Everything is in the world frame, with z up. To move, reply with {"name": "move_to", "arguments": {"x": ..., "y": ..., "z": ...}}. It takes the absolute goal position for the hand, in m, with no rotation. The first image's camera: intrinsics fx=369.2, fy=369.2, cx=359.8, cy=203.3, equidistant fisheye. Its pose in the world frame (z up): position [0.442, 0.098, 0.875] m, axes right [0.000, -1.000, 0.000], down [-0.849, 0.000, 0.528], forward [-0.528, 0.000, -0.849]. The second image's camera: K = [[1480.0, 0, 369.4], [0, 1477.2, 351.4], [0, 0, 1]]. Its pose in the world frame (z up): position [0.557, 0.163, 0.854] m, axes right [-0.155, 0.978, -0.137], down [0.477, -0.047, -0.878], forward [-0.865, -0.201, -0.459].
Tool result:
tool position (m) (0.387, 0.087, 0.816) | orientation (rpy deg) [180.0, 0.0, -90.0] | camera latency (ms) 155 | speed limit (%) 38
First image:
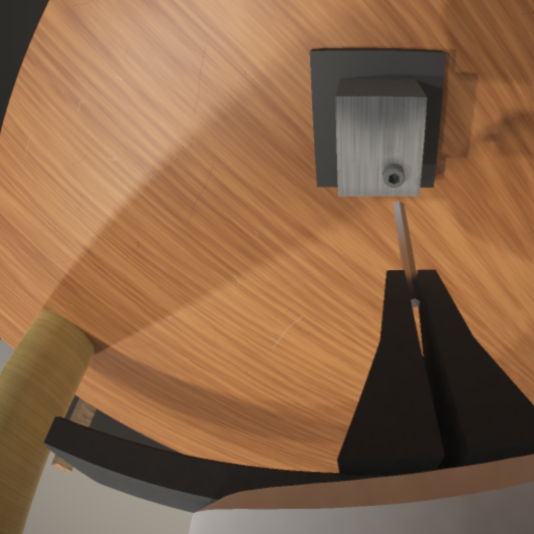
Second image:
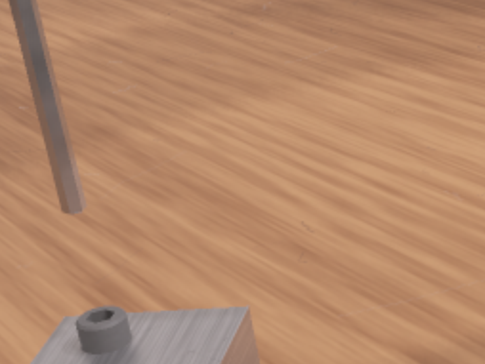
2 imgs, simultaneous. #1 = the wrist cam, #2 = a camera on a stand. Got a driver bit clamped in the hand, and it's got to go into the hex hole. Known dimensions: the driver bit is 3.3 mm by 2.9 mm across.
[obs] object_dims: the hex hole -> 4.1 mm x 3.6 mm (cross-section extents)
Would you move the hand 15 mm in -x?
{"name": "move_to", "arguments": {"x": 0.372, "y": 0.087, "z": 0.816}}
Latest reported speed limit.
38%
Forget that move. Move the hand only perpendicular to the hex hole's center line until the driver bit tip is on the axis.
{"name": "move_to", "arguments": {"x": 0.387, "y": 0.087, "z": 0.816}}
